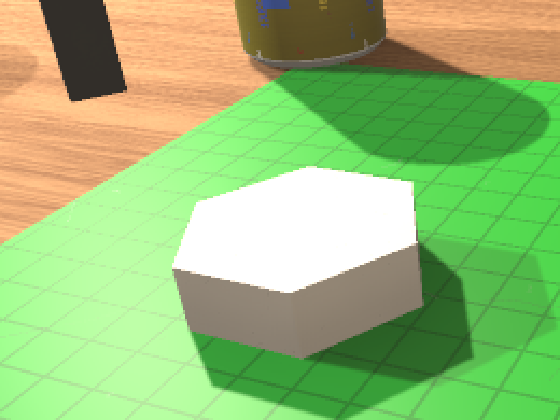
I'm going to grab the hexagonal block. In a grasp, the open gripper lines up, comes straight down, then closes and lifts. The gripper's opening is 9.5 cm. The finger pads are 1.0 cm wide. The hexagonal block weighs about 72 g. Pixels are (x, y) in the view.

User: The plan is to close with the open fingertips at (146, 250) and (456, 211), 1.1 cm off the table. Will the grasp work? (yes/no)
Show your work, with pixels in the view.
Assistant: Way in: clear.
The fingers overlap it by 1.0 cm from their tips.
Width at the pads: 6.6 cm
Once gripped, the pads press on it head-on.
Weight: about 72 g
Center of mass: (306, 252), 1.3 cm horizontally from the middle of where it's gripped
The pads can hold that.
Answer: yes
